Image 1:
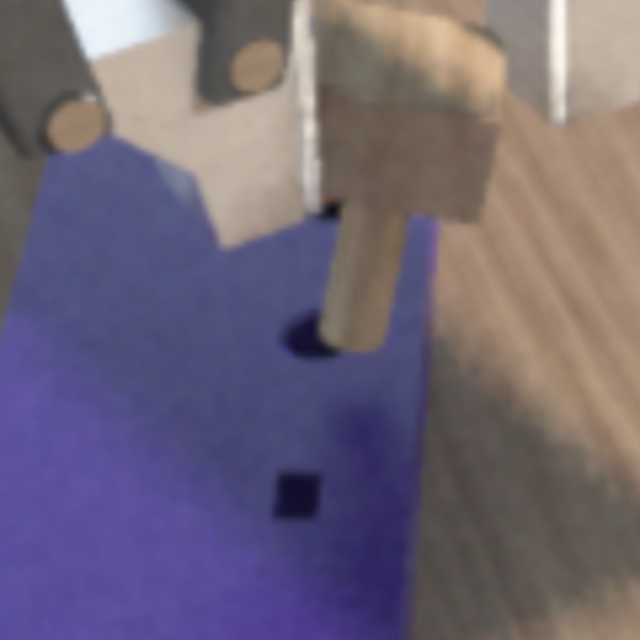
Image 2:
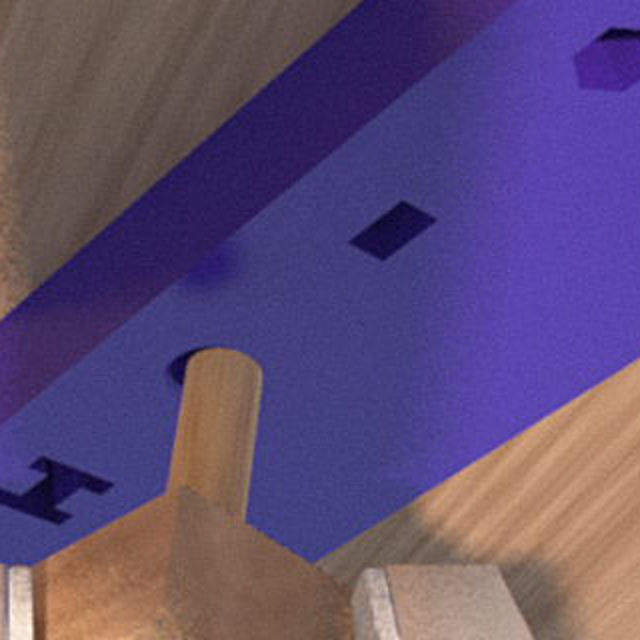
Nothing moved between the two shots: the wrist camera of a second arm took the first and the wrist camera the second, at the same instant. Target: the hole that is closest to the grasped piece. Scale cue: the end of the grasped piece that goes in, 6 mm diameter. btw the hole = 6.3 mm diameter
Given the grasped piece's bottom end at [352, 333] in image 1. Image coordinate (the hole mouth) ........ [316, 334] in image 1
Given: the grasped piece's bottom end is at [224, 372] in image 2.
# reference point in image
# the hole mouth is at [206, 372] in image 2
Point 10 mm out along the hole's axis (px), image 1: [311, 253]
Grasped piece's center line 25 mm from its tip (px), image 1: [398, 98]
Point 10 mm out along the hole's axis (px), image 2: [220, 473]
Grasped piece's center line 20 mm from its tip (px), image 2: [192, 595]
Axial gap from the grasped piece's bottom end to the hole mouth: 5.3 mm
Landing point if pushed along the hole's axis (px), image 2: [217, 320]
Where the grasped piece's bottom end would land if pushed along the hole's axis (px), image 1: [355, 376]

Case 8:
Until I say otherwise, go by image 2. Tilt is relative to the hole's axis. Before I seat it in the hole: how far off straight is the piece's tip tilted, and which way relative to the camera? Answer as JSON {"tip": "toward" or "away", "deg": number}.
{"tip": "away", "deg": 3}

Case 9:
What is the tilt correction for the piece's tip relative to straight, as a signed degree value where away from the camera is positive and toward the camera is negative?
-3°

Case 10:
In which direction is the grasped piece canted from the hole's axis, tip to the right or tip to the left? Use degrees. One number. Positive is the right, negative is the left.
13

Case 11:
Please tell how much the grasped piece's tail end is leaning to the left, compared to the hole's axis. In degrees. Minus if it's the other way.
13

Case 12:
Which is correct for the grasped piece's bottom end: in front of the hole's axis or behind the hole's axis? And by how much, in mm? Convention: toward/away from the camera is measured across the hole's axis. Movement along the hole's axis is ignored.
In front, 7.0 mm

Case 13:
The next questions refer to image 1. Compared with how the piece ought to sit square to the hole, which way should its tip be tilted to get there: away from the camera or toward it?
Away from the camera

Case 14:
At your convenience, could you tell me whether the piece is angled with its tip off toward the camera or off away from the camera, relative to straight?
Toward

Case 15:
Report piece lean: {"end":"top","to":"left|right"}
{"end":"top","to":"right"}

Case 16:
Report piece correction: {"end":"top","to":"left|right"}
{"end":"top","to":"left"}
